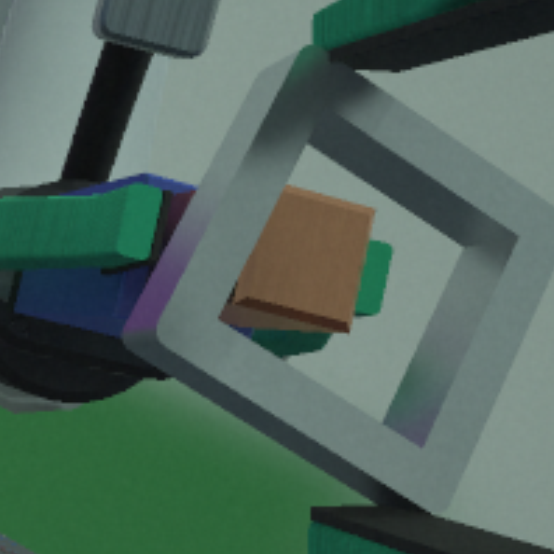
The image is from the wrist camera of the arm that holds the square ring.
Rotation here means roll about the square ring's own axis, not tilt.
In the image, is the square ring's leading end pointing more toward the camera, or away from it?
Away
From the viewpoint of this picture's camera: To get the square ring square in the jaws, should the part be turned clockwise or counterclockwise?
Counterclockwise
